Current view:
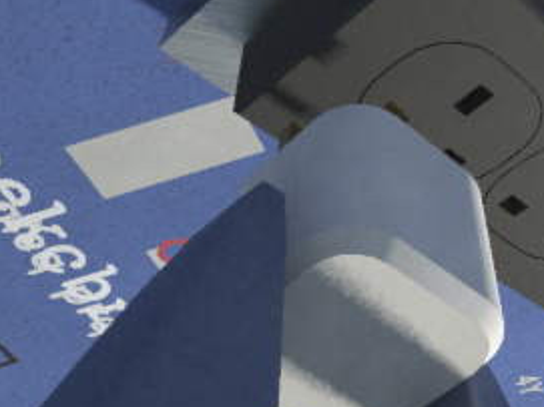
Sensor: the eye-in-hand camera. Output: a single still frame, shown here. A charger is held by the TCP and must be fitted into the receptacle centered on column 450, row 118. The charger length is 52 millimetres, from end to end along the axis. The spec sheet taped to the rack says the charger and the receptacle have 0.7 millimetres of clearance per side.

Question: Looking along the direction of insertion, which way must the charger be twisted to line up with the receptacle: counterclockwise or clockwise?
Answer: clockwise
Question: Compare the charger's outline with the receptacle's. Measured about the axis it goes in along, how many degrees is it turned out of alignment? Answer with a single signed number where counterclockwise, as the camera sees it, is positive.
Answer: +2.2 degrees
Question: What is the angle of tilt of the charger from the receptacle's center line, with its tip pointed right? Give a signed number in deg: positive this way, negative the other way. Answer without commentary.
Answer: 3.6
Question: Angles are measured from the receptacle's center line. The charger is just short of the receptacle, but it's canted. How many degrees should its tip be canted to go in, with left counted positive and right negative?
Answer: +3.6°
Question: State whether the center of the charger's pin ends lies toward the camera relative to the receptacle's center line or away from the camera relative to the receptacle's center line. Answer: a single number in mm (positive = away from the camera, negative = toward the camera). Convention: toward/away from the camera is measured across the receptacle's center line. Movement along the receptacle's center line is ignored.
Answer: -7
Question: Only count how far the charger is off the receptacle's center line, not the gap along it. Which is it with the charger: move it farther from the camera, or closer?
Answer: Move it farther from the camera, 7 mm.
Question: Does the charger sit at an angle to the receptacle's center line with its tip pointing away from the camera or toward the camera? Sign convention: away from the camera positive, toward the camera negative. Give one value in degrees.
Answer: 5.8
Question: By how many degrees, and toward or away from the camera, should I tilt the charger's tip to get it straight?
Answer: 5.8 degrees, toward the camera.
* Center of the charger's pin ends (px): [361, 134]
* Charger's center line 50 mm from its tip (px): [353, 340]
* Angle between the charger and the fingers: 0.0°
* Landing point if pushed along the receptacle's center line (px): [360, 110]
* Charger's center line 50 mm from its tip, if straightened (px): [377, 356]
